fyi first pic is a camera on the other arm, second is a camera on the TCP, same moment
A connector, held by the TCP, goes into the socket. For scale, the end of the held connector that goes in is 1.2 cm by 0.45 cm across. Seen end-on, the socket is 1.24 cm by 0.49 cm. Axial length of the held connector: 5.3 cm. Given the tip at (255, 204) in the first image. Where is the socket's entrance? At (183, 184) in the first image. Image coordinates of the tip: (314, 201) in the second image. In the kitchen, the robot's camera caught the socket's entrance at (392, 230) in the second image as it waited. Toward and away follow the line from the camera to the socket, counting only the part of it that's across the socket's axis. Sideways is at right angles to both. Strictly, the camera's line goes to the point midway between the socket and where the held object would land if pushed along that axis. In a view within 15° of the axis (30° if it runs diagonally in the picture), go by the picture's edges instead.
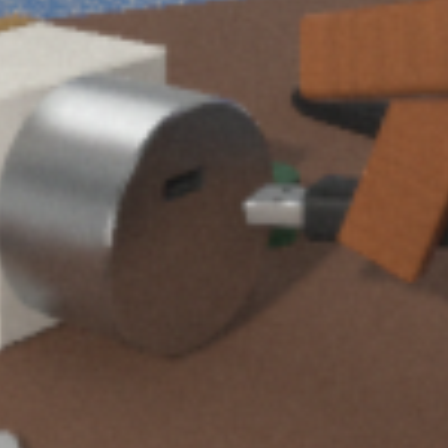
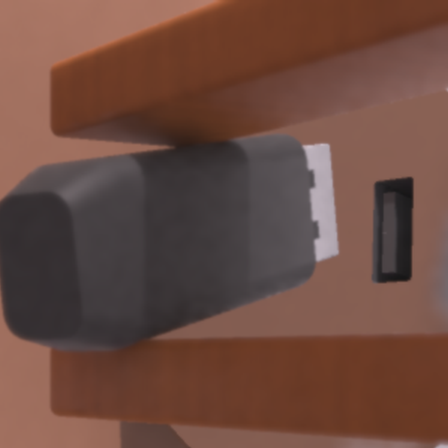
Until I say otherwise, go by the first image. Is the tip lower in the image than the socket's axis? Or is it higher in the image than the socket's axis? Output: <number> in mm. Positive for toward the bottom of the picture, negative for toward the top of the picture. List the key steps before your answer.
Tip at (255, 204), socket at (183, 184)
Gap along the axis ≈ 18.3 mm
Pushed straight in, it lands at (183, 184)
Its miss has a component of 0.0 px toward the top of the picture
Scale that way ≈ 4.96 px/mm
Offset = 0.0 / 4.96 = 0.0 mm
Answer: 0.0
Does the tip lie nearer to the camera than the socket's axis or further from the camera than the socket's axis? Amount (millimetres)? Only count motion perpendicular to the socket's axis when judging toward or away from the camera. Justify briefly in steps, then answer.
The first image: tip at (255, 204), socket at (183, 184)
The second image: tip at (314, 201), socket at (392, 230)
Let g be the gap along the axis, d the offset away from the first image's camera, and s the offset downward in the first image
s ≈ 0.0 mm
In the first image it looks 14.6 mm out along the axis: 0.79 g + 0.61 d = 14.6
In the second image it looks 0.0 mm across the axis (down is positive): 1.0 d + 0.02 s = 0.0
Solving: g = 18.5 mm, d = 0.0 mm
Answer: 0.0 mm
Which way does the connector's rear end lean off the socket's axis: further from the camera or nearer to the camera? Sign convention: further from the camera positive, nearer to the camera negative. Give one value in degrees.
14
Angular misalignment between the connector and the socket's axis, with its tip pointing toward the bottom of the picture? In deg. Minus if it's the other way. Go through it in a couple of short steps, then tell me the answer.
Tip at (255, 204)
10 mm back along its center line: (304, 206)
If it were straight, that would be at (297, 215)
The difference has a component of 10.2 px toward the top of the picture
At about 5.23 px/mm, that's 10.2 / 5.23 = 2.0 mm
Its rear end leans asin(2.0 / 10) = 12° that way, so its tip points toward the bottom of the picture
Answer: 12
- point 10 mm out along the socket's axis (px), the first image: (222, 195)
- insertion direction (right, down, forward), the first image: [-0.75, -0.19, 0.64]
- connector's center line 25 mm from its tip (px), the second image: (205, 227)
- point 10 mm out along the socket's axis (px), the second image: (351, 215)
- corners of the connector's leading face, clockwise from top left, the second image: (289, 147), (330, 143), (339, 255), (299, 257)
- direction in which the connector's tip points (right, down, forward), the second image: [0.64, -0.19, 0.75]
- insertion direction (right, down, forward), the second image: [0.72, 0.10, 0.69]
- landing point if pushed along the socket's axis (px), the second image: (392, 230)
